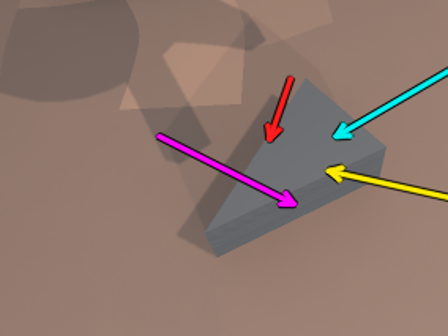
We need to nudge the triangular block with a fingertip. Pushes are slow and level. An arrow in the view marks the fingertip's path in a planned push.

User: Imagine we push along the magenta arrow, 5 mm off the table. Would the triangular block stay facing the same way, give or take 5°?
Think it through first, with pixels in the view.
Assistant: The push goes from [158, 136] to [294, 204].
In the view, it goes mostly right.
The center of mass is at [302, 165]. Projected to the push's height, it's at [302, 173].
The push's line passes below the center of mass.
Pushing right, below the center of mass, turns it counterclockwise.
Answer: No
